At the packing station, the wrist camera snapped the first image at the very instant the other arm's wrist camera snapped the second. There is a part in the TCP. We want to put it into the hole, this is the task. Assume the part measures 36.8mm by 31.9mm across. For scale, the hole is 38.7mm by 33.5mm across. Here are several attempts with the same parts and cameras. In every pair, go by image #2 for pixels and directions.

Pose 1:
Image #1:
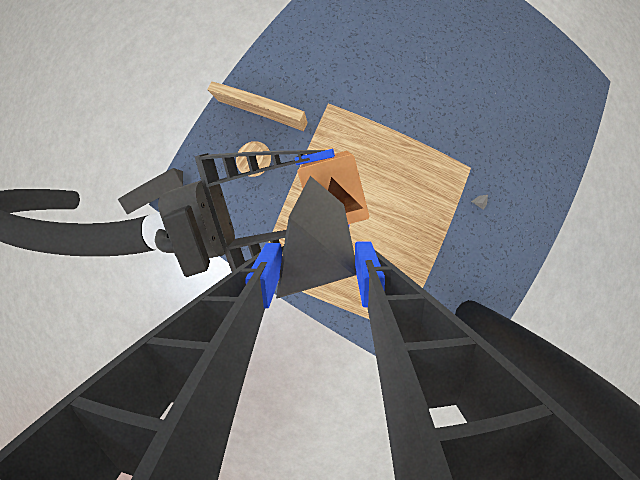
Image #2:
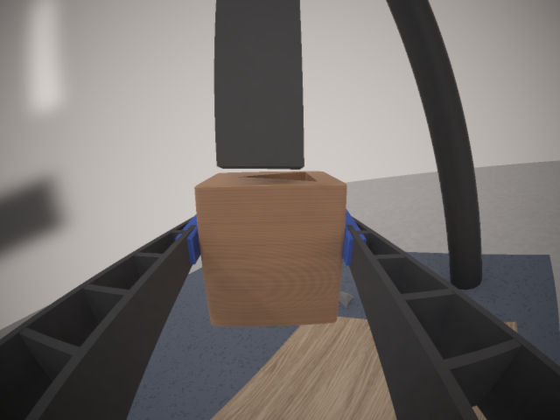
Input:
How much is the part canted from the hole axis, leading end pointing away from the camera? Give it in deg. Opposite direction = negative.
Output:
0
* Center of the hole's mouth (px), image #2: (286, 176)

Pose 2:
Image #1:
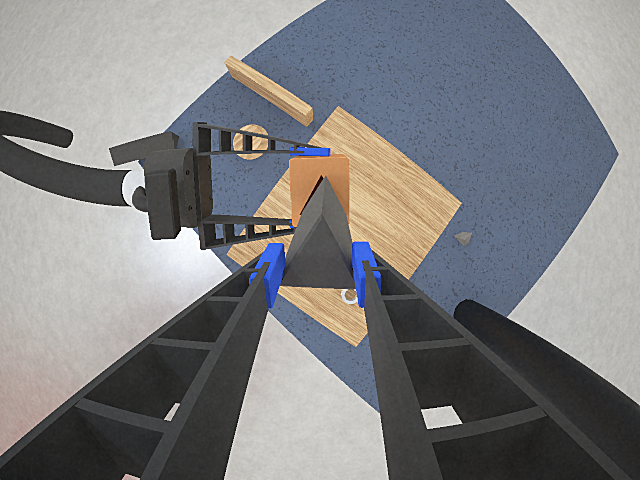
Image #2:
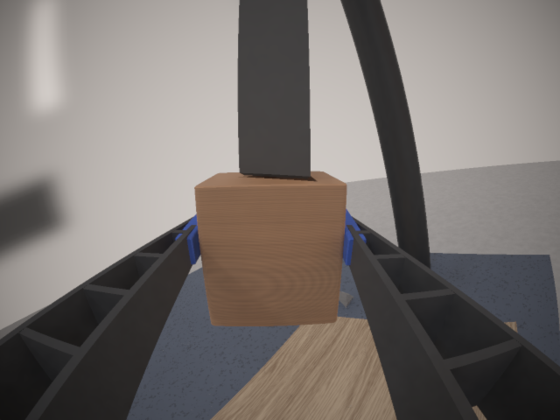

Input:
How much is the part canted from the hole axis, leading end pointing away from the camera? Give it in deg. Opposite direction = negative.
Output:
0
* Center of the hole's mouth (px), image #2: (286, 176)

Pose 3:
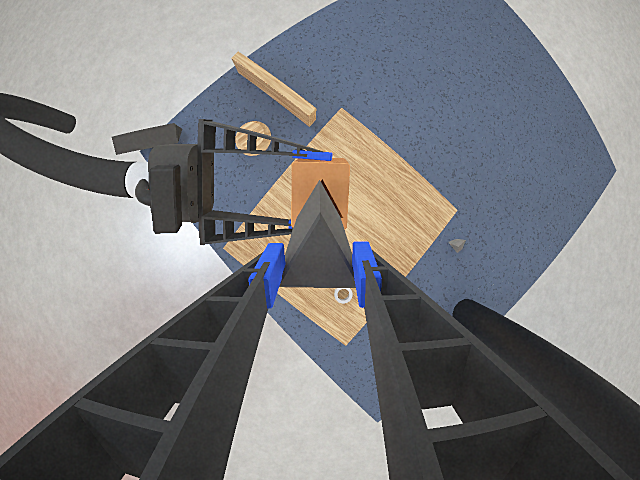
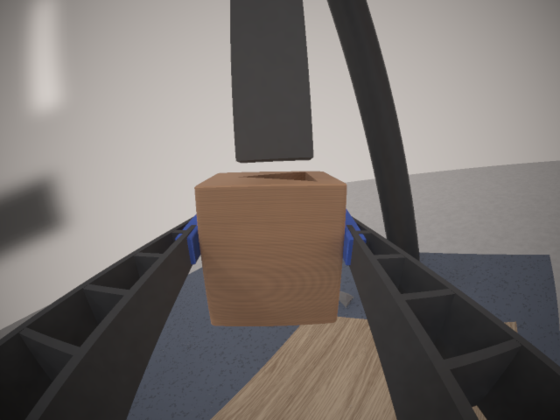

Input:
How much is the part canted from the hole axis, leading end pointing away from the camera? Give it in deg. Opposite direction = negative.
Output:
-2
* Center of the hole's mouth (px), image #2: (286, 176)

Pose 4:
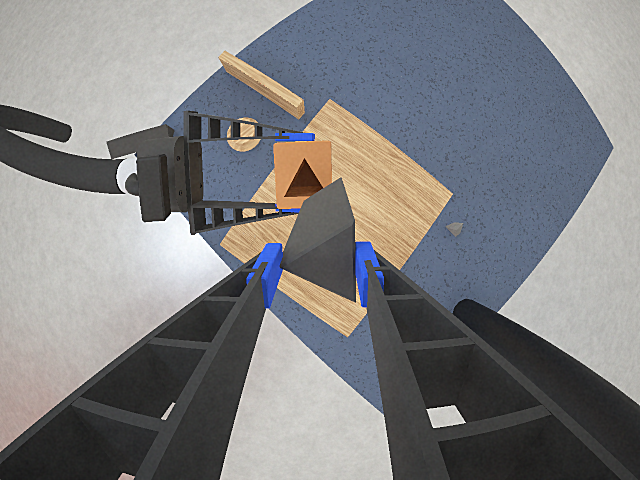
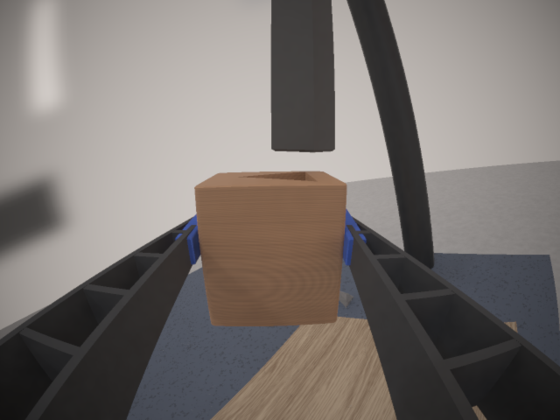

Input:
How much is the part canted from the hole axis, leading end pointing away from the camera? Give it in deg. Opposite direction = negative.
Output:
0
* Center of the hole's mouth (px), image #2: (286, 176)

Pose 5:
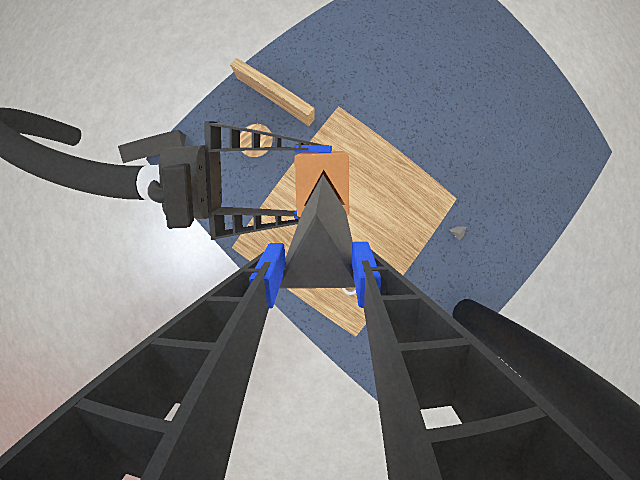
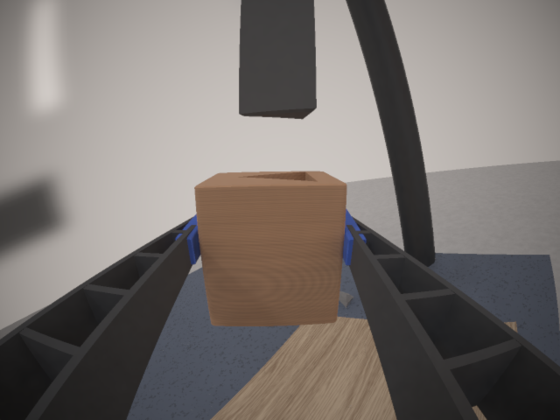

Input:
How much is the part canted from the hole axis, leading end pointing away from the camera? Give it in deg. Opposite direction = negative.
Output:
0
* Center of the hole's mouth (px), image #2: (286, 176)

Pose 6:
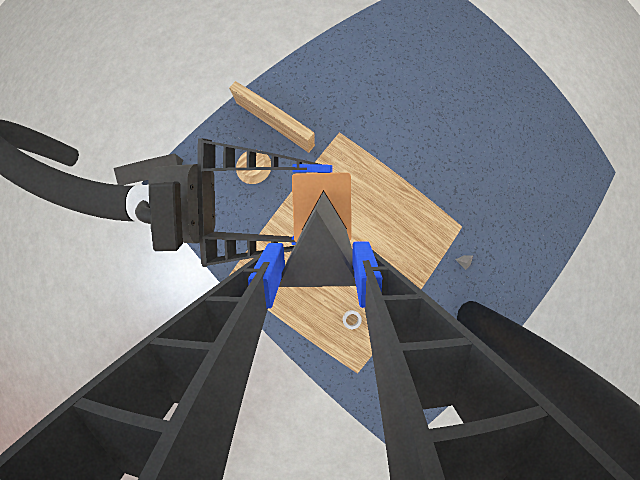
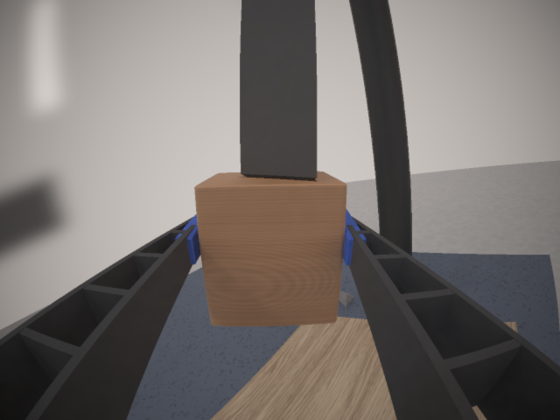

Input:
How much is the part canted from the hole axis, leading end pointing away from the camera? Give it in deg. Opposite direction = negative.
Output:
0
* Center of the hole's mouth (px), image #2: (286, 176)
